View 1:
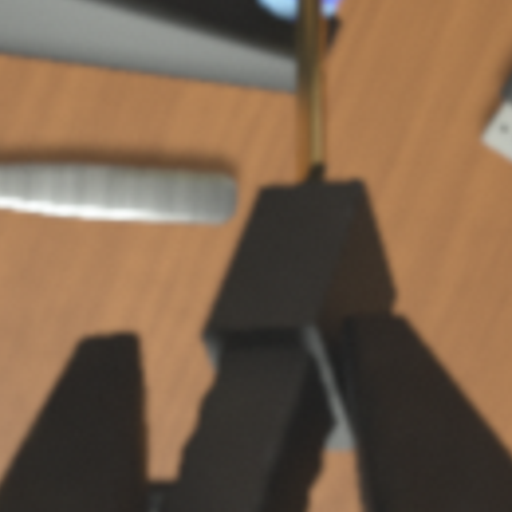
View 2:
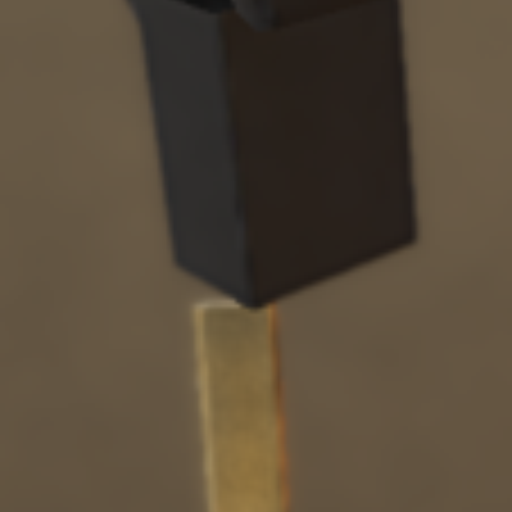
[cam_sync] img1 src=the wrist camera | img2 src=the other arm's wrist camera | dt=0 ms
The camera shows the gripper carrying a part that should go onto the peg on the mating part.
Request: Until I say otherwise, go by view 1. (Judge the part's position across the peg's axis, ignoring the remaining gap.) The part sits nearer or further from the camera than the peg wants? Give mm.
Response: Further, 5.0 mm.
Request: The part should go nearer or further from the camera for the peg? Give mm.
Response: Nearer, 5.0 mm.
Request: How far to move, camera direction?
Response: 5.0 mm toward the camera.
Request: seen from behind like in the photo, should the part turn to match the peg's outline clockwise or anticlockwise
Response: clockwise
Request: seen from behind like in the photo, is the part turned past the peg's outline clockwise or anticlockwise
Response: anticlockwise
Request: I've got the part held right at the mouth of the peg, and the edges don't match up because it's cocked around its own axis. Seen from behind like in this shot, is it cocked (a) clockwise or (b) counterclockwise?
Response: b
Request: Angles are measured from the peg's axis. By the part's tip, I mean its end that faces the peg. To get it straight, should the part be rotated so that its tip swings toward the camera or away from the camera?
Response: Toward the camera
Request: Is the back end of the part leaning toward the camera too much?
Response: Yes
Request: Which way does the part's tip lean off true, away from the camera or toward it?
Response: Away
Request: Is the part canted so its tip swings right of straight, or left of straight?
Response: Right
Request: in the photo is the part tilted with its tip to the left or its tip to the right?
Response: right
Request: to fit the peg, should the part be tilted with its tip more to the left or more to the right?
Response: left
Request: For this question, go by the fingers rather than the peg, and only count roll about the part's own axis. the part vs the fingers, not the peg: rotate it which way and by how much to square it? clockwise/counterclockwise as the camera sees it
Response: clockwise, 13°
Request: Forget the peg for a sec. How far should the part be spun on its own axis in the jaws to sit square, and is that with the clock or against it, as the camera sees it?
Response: 13 degrees with the clock
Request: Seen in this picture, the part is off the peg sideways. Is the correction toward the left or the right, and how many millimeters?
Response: Toward the left, 1.5 mm
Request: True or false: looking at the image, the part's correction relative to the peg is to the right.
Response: False
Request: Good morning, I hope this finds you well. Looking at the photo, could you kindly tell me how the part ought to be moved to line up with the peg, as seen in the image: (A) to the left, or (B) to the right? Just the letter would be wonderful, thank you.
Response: A
